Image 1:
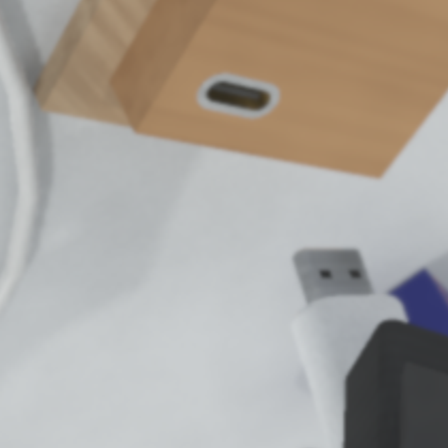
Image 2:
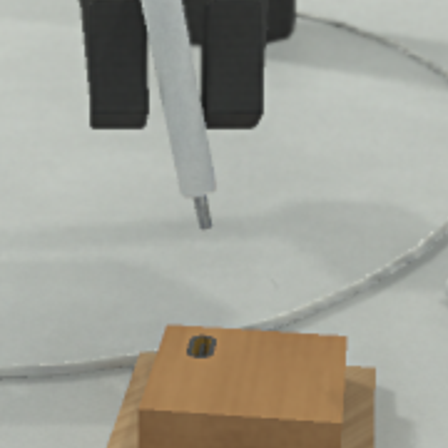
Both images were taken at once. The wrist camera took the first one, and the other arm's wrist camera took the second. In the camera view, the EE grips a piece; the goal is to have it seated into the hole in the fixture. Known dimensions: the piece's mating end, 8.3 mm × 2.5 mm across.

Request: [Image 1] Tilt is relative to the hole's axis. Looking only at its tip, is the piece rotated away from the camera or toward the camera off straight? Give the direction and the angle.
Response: Toward the camera, 8°
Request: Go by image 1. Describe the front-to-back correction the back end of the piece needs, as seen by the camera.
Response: Leaning toward the camera
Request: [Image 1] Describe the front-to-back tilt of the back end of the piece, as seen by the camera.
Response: Leaning away from the camera
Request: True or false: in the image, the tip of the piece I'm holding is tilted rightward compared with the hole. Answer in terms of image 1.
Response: True
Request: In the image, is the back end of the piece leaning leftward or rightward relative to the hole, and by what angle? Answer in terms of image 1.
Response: Leftward, 9°
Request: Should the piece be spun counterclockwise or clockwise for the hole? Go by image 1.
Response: Clockwise
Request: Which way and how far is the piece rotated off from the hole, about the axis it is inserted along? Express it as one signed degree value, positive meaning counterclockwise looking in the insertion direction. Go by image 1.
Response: +11°
